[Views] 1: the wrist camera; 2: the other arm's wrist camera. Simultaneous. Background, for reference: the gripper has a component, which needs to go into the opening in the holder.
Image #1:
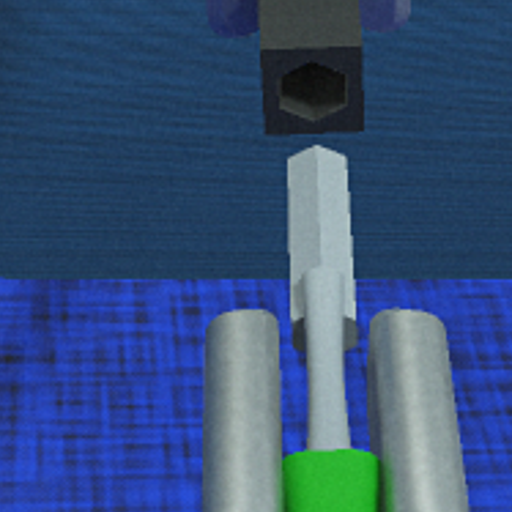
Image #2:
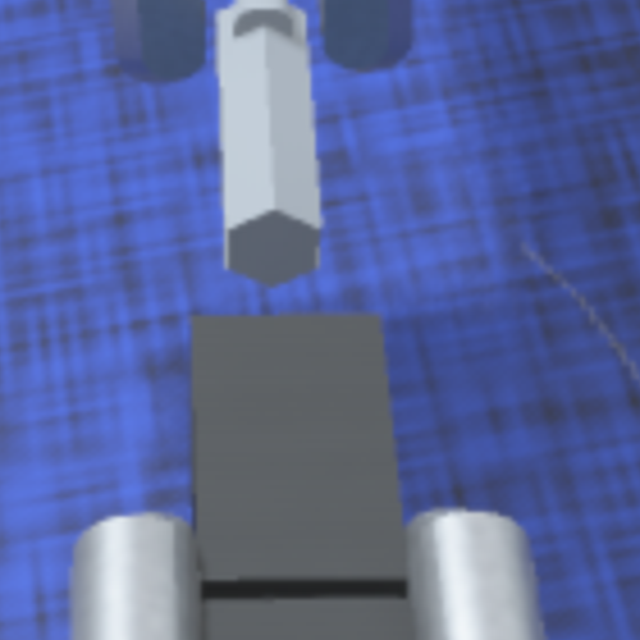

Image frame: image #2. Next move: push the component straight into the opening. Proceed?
Yes. It's lined up and straight, so guide it straight in.
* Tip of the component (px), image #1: (317,168)
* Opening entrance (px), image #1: (312,91)
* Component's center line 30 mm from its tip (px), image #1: (329,469)
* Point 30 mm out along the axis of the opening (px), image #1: (325,356)
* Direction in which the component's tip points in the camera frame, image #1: [0.00, -0.56, 0.83]
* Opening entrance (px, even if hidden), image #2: (283,391)
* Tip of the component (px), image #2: (273,249)
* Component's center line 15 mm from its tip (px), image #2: (262,64)
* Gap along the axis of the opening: 9.9 mm
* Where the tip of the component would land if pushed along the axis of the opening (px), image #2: (282,390)
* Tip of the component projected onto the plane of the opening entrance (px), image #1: (313,91)

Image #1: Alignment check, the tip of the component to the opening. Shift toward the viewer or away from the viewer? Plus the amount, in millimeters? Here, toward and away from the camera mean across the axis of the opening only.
0.0 mm
